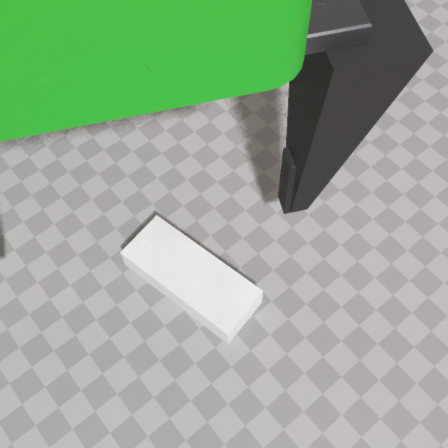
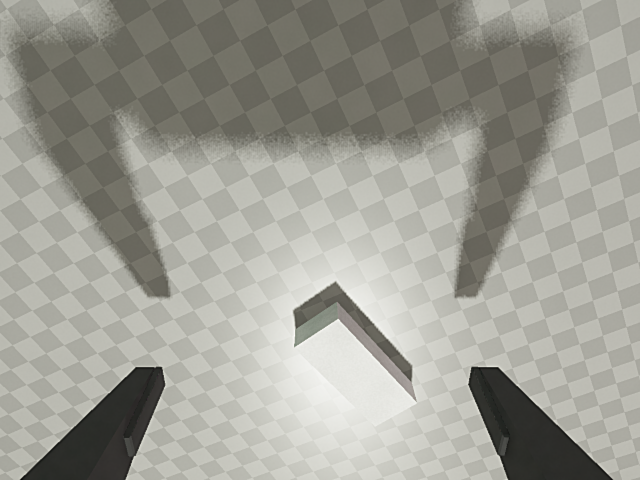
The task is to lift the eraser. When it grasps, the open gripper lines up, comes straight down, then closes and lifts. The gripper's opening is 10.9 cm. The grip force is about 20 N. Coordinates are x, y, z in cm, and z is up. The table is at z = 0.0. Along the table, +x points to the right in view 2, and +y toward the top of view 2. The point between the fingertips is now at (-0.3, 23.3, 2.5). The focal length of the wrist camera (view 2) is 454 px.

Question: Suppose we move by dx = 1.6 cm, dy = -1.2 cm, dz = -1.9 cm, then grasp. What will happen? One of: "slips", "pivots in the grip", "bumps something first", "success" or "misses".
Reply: success

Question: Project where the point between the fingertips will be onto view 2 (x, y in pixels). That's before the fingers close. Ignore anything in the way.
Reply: (356, 366)

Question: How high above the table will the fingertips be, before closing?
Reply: 0.6 cm

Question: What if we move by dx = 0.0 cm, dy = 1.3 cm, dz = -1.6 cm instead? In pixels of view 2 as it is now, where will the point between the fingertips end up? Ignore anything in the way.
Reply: (317, 317)

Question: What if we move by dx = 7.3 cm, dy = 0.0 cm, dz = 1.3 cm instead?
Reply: (536, 401)

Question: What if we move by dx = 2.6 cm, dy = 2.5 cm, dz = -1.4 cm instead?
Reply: (389, 293)
